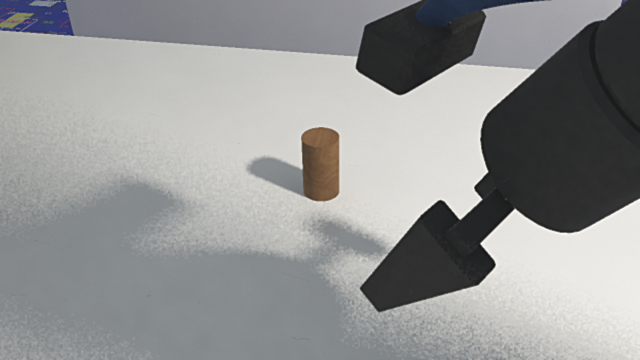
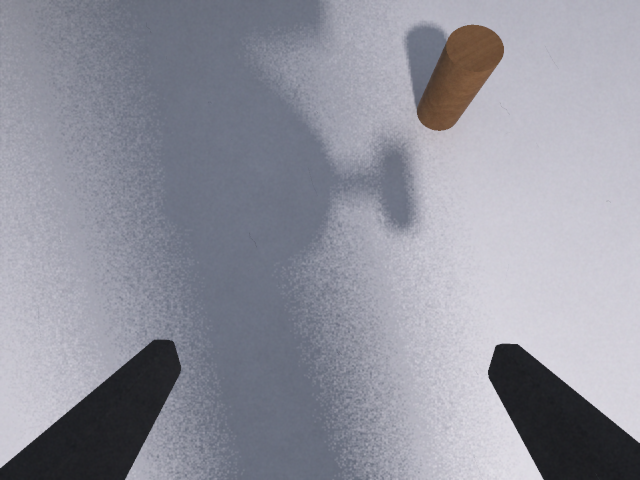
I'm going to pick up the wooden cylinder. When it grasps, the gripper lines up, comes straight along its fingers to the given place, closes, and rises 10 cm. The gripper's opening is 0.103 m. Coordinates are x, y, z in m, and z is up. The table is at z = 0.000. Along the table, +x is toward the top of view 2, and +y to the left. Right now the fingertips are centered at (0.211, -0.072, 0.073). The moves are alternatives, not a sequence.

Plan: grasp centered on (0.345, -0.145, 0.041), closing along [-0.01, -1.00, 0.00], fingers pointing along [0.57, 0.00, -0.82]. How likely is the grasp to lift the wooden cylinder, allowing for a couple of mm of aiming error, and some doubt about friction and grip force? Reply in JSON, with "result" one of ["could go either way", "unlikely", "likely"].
{"result": "could go either way"}

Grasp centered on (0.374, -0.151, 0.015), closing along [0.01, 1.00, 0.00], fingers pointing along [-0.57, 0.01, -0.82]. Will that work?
No

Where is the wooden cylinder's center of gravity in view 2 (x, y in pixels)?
(453, 84)
